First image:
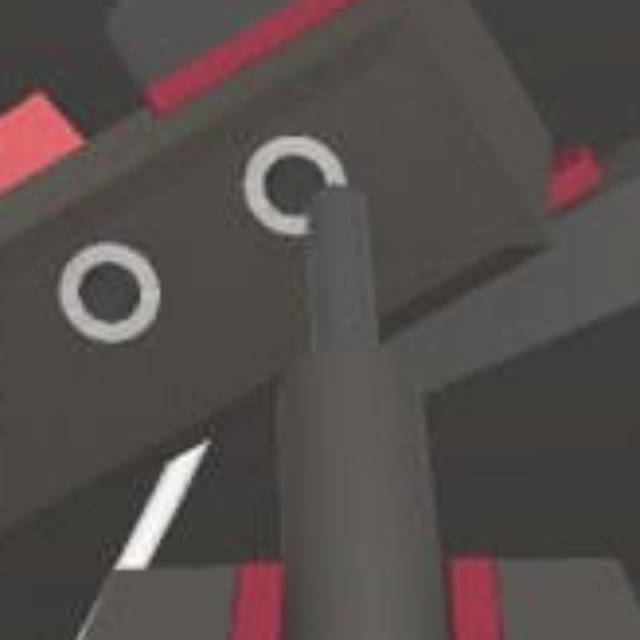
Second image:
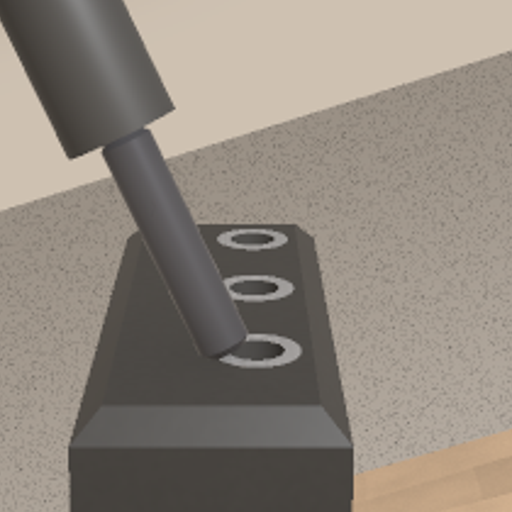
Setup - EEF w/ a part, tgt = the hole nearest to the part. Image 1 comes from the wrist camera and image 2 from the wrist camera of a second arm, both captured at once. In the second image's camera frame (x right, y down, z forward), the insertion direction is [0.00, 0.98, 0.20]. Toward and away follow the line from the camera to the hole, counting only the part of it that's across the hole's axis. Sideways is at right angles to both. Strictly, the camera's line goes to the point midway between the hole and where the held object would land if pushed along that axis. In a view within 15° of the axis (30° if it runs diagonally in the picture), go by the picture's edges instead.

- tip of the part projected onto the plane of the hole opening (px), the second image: [227, 360]
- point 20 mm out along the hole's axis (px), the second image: [257, 91]
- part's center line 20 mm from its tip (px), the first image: [351, 420]
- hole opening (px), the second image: [256, 350]
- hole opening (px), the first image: [295, 185]
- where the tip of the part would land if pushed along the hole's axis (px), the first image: [336, 198]
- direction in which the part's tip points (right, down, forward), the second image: [0.43, 0.90, 0.08]
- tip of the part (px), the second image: [227, 350]
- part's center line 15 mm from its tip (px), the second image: [139, 170]
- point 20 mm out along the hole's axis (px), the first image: [255, 273]
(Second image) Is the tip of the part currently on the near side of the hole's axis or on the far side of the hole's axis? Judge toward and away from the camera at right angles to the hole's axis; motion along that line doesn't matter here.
near side
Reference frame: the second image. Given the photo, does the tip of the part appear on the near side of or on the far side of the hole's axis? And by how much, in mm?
2.0 mm to the near side
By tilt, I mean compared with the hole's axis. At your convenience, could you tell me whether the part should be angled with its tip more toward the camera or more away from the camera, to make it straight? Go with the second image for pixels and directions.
Away
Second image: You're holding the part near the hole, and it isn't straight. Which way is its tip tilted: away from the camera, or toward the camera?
toward
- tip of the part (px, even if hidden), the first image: [335, 201]
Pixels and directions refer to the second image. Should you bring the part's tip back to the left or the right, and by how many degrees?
The left, 25°
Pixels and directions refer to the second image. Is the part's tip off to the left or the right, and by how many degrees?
The right, 25°
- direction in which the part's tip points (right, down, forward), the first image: [-0.08, -0.53, 0.84]
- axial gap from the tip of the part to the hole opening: 0.7 mm
